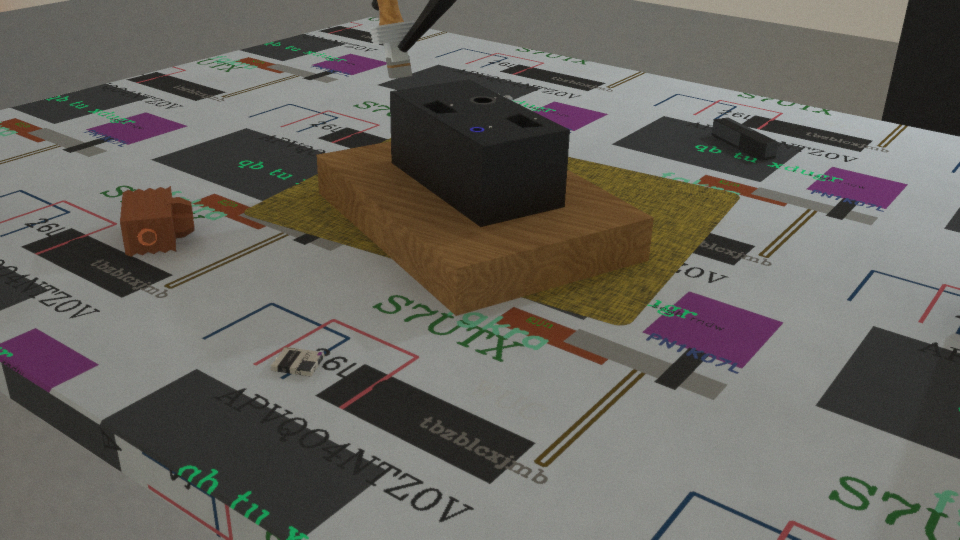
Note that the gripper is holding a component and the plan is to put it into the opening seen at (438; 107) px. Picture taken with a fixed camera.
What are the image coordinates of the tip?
[400, 77]

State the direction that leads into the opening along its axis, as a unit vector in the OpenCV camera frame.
[-0.02, 0.89, 0.46]

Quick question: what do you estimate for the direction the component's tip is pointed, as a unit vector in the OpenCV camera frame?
[0.15, 0.96, 0.25]

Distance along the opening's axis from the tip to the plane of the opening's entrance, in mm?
24.7 mm

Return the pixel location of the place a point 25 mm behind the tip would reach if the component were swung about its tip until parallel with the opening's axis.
[399, 41]

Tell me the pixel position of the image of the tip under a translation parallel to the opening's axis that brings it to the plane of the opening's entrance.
[400, 110]

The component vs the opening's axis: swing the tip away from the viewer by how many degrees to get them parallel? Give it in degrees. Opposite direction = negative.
14

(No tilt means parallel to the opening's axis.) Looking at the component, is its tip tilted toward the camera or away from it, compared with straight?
toward

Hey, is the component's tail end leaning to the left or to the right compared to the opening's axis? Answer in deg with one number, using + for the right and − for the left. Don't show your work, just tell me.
-9

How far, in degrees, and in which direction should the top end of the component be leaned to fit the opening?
9° to the right

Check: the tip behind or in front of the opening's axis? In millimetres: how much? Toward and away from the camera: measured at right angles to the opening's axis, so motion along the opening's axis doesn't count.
Hard to tell from this view: somewhere between 9.0 mm in front and 1.0 mm behind. I'd look again from closer, or from another side.

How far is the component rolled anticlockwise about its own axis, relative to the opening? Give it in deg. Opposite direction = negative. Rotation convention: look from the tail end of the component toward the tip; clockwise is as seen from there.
-17

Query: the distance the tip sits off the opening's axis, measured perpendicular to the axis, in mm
28.4 mm
